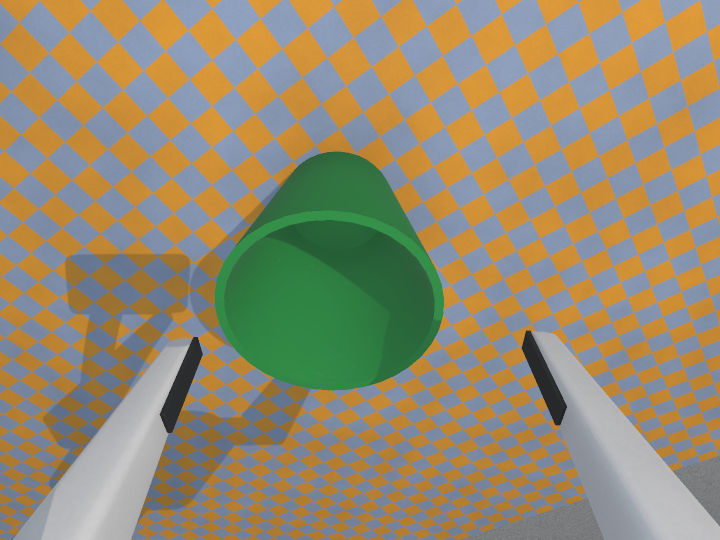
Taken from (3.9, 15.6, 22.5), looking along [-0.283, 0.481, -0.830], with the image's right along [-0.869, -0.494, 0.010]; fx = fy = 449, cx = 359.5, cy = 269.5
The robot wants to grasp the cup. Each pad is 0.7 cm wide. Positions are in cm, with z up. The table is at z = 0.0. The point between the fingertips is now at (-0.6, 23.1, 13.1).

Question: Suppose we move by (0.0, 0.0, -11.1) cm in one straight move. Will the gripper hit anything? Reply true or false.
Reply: true

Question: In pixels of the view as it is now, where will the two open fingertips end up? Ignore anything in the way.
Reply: (265, 186) and (452, 182)

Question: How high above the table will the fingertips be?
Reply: 2.1 cm

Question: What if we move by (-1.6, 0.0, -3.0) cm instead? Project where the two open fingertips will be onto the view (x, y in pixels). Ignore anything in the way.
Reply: (270, 302) and (532, 297)

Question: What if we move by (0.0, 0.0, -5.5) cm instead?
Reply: (241, 245) and (478, 240)

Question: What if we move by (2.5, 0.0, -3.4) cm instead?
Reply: (156, 246) and (433, 241)

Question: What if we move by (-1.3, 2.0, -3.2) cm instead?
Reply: (241, 331) and (486, 327)

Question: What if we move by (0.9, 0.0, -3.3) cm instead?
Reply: (202, 266) and (471, 261)

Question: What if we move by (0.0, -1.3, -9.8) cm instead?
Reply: (272, 173) and (475, 169)

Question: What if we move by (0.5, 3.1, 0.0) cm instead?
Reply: (154, 403) and (445, 398)

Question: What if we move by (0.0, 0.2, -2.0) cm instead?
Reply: (216, 305) and (500, 299)
